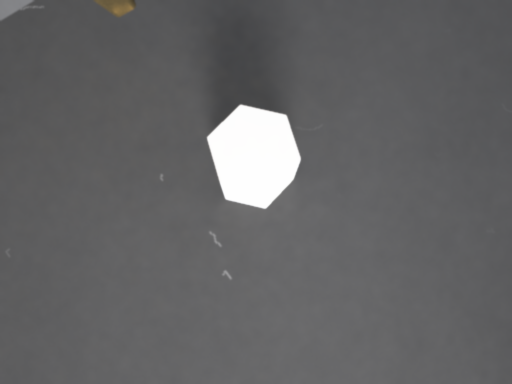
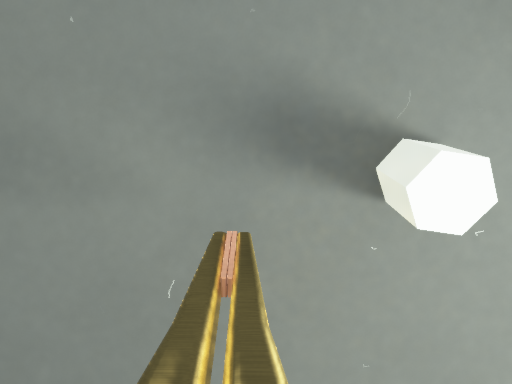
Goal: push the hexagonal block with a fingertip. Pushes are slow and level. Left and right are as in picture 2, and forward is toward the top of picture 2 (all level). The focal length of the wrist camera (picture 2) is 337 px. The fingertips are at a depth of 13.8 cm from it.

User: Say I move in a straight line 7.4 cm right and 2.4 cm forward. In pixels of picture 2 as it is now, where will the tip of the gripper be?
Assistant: (421, 182)

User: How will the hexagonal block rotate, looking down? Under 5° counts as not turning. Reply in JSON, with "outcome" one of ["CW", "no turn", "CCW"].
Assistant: {"outcome": "CW"}
